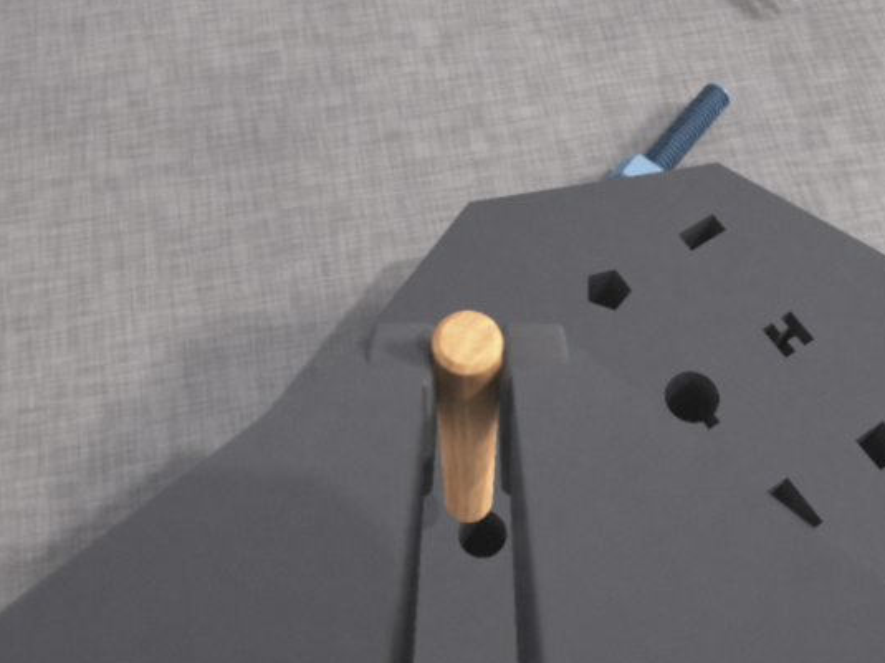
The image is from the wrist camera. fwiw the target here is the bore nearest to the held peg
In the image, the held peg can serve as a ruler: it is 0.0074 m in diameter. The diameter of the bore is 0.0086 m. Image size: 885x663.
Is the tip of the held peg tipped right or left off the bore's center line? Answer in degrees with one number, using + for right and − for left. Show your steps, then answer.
Tip at [468, 500]
50 mm back along its center line: [467, 385]
If it were straight, that would be at [467, 385]
The difference has a component of 0.3 px right
At about 8.54 px/mm, that's 0.3 / 8.54 = 0.0 mm
Its rear end leans asin(0.0 / 50) = 0° that way
Answer: 0
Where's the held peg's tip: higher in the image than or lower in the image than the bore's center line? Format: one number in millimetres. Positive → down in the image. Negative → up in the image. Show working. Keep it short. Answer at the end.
Tip at [468, 500], bore at [482, 533]
Gap along the axis ≈ 19.4 mm
Pushed straight in, it lands at [468, 530]
Its miss has a component of 3.2 px up in the image
Scale that way ≈ 5.69 px/mm
Offset = 3.2 / 5.69 = 0.6 mm
Answer: -0.6
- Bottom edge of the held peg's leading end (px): [468, 518]
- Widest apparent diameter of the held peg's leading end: 37 px
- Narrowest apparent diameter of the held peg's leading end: 36 px
